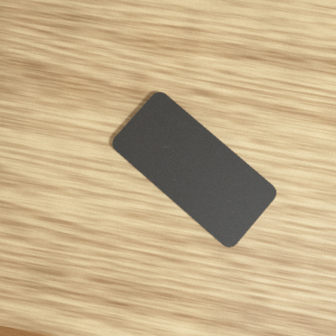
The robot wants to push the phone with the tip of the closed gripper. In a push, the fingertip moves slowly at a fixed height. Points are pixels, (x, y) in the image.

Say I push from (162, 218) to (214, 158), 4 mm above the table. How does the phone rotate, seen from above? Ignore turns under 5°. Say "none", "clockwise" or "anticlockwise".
anticlockwise
